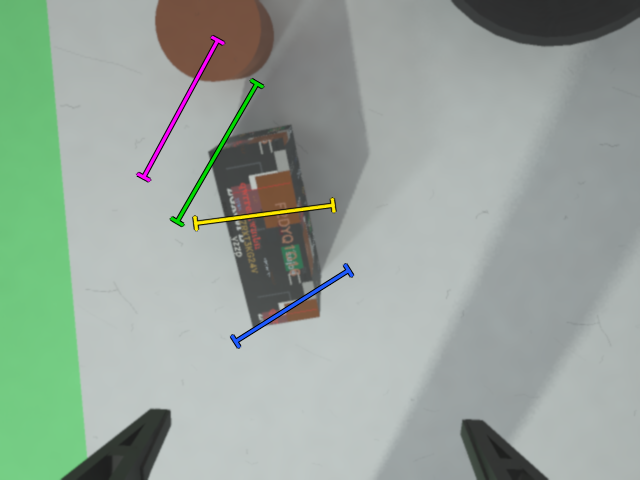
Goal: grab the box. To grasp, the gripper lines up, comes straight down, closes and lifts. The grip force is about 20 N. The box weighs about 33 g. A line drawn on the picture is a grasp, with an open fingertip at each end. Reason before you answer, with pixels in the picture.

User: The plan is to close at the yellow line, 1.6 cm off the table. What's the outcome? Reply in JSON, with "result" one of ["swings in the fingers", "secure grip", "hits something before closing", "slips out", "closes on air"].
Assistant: Open fingertips: (195, 223) and (333, 205)
Way in: clear.
The fingers overlap it by 3.7 cm from their tips.
Width at the pads: 3.1 cm
Once gripped, the pads press on it head-on.
Weight: about 33 g
Center of mass: (273, 221), 0.2 cm horizontally from the middle of where it's gripped
The pads can hold that.
Answer: {"result": "secure grip"}
